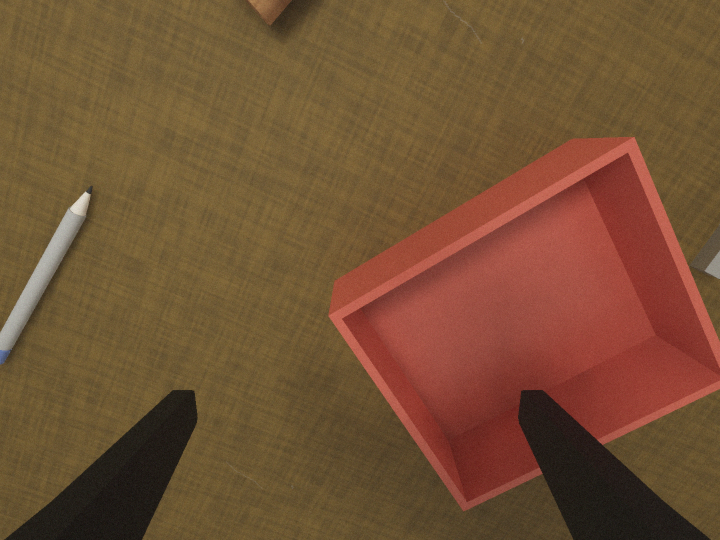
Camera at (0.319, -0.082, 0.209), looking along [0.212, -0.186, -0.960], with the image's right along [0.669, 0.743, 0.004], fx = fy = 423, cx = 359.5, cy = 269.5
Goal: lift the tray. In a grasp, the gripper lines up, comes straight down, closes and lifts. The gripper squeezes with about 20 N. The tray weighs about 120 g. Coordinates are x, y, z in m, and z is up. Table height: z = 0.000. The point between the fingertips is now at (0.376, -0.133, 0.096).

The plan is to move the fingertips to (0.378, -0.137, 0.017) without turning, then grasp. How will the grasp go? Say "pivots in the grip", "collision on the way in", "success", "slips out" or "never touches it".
success

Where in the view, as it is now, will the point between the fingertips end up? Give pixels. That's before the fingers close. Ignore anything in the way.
(354, 316)

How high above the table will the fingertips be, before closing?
0.017 m

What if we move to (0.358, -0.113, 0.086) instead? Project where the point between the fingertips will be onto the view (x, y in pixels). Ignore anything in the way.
(368, 309)

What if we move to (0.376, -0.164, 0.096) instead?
(287, 459)
